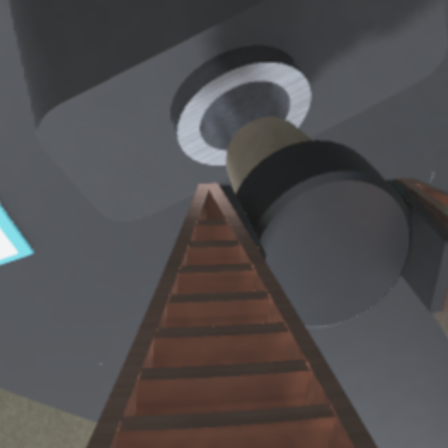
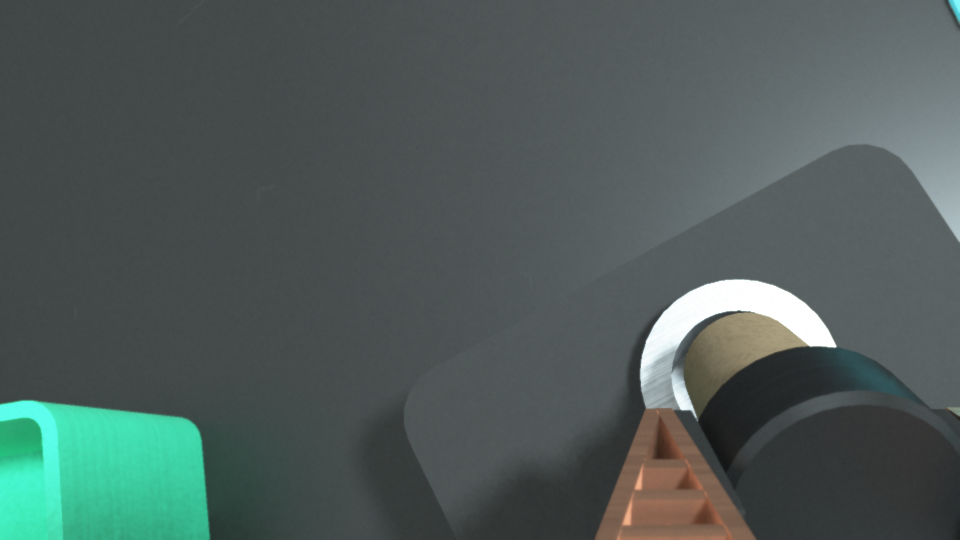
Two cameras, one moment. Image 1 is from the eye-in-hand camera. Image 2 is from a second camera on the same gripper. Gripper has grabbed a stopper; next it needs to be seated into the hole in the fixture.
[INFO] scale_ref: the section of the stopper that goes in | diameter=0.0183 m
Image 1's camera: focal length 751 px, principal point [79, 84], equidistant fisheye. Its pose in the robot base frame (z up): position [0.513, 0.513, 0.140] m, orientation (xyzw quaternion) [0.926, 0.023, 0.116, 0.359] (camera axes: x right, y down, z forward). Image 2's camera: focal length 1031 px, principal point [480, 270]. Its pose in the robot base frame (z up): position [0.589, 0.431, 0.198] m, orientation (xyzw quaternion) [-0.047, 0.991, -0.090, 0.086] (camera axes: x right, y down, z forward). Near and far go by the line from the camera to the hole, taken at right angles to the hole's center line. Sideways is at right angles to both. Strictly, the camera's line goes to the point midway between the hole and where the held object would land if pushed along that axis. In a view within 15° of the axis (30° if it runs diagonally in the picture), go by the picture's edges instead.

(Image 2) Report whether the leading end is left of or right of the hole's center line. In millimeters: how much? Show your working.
Leading end at [743, 369], hole at [739, 376]
Gap along the axis ≈ 10.7 mm
Pushed straight in, it lands at [736, 376]
Its miss has a component of 2.8 px left
Scale that way ≈ 7.2 px/mm
Offset = 2.8 / 7.2 = 0.4 mm
Final answer: 0.4 mm left
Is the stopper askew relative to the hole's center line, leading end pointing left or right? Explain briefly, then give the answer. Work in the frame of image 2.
Leading end at [743, 369]
30 mm back along its center line: [819, 474]
If it were straight, that would be at [767, 342]
The difference has a component of 48.9 px right
At about 9.9 px/mm, that's 48.9 / 9.9 = 4.9 mm
Its back end leans asin(4.9 / 30) = 9° that way, so its leading end points left
Final answer: Left
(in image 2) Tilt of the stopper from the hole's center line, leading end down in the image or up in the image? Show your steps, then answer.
Leading end at [743, 369]
30 mm back along its center line: [819, 474]
If it were straight, that would be at [767, 342]
The difference has a component of 131.1 px down in the image
At about 9.65 px/mm, that's 131.1 / 9.65 = 13.6 mm
Its back end leans asin(13.6 / 30) = 27° that way, so its leading end points up in the image
Final answer: Up
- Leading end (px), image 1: [266, 157]
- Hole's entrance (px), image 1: [245, 117]
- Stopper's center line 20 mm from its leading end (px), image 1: [297, 201]
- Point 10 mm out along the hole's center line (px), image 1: [263, 154]
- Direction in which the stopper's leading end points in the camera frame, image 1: [-0.02, -0.28, 0.96]
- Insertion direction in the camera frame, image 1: [-0.20, -0.67, 0.72]
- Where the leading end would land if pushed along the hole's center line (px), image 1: [247, 116]
